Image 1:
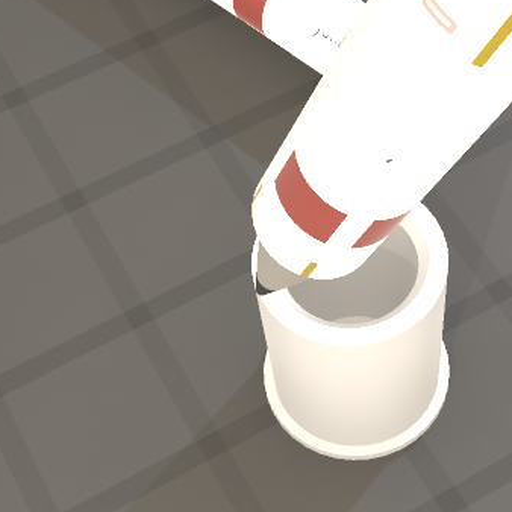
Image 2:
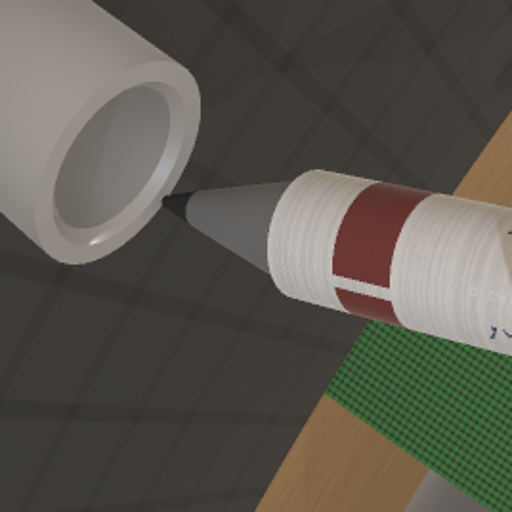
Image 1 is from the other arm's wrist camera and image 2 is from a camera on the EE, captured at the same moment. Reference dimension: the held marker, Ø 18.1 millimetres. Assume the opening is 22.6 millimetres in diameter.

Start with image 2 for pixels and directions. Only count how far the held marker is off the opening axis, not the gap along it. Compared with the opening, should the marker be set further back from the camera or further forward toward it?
Further forward
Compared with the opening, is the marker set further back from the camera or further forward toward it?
Further back
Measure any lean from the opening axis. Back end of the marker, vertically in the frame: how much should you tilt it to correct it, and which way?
16°, down
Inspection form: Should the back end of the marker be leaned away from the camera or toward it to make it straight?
The back end should be leaned 16° away from the camera.
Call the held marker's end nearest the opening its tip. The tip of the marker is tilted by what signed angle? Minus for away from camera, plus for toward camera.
-16°
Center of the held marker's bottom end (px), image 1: (261, 290)
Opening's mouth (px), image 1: (349, 258)
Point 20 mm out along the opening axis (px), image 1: (345, 186)
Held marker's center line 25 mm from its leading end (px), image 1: (306, 230)
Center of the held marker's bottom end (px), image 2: (165, 201)
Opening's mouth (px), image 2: (121, 164)
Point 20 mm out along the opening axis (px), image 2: (216, 238)
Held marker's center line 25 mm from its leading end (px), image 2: (285, 228)
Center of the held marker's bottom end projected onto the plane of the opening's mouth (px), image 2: (163, 199)
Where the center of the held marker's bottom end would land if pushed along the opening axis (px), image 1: (261, 291)
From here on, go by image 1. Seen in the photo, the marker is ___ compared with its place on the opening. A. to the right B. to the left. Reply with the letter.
B
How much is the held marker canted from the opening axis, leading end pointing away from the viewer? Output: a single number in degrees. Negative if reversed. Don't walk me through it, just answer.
12
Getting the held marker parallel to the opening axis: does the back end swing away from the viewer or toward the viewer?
Away
